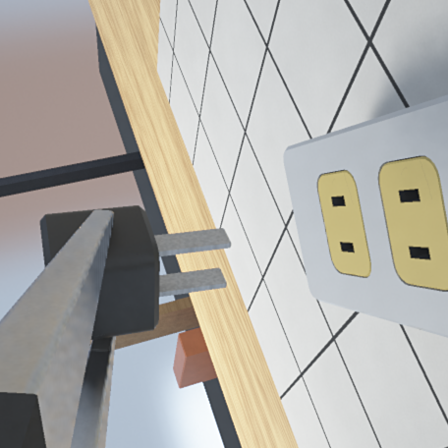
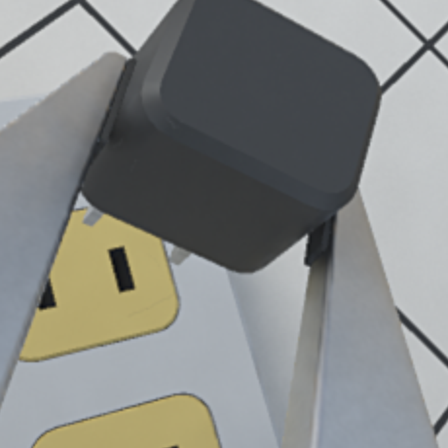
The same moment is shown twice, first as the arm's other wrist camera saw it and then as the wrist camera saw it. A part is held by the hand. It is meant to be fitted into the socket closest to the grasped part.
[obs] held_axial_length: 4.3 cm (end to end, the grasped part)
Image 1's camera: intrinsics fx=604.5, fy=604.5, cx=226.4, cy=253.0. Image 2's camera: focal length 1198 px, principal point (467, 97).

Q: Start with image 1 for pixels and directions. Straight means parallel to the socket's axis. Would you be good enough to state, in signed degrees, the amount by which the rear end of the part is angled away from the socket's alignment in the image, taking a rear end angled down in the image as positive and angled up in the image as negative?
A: -7°
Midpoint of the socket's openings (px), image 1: (342, 224)
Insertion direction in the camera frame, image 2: [-0.46, 0.42, 0.78]
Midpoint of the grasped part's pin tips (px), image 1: (225, 257)
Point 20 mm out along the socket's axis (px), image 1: (274, 241)

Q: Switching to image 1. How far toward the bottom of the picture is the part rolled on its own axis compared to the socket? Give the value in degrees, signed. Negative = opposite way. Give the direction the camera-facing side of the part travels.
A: 35
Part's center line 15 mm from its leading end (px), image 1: (166, 265)
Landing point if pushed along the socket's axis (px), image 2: (84, 300)
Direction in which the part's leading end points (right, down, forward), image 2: [-0.55, 0.43, 0.71]
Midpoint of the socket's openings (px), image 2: (82, 277)
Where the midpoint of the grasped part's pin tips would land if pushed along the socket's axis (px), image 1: (349, 227)

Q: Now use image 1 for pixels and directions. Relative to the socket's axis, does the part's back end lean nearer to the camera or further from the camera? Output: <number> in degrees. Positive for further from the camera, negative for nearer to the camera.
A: -1

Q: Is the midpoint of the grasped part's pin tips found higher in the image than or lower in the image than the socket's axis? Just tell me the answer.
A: Lower
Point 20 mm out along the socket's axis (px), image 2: (111, 235)
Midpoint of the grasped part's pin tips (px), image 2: (137, 225)

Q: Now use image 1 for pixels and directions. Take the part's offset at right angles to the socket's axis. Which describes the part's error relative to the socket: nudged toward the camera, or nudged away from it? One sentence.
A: It's nudged toward the camera.
